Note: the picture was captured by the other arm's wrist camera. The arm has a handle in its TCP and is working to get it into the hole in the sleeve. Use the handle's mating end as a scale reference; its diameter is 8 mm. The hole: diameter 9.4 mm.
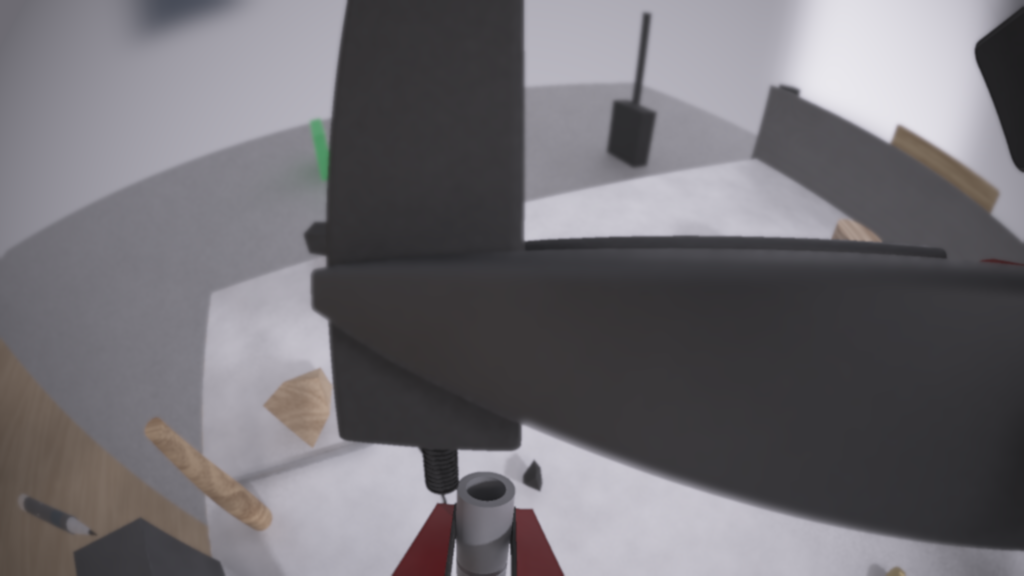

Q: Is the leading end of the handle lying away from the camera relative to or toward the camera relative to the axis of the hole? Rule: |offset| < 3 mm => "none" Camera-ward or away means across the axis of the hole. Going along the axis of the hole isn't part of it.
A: none

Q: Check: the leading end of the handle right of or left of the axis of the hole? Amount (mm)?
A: 10.1 mm left

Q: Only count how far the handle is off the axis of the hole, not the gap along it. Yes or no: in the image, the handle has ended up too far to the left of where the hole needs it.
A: Yes

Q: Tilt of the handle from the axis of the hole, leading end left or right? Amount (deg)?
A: 2° right

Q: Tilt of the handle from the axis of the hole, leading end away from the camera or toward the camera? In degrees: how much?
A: 4° away

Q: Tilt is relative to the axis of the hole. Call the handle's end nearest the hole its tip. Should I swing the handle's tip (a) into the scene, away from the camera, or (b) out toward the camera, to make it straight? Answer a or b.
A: b

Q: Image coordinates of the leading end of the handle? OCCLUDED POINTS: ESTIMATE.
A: (442, 484)

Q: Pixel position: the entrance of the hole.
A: (486, 488)

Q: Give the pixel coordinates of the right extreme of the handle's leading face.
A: (458, 484)

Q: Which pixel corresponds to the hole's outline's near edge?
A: (486, 501)

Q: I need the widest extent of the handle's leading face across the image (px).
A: 33

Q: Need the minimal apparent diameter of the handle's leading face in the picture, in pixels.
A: 22

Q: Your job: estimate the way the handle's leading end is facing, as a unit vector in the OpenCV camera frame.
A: [-0.04, 0.96, 0.27]

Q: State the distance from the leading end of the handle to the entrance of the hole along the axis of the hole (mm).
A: 1.1

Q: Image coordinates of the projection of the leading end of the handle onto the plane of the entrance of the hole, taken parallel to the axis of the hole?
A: (442, 488)

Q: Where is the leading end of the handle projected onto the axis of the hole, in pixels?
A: (486, 484)
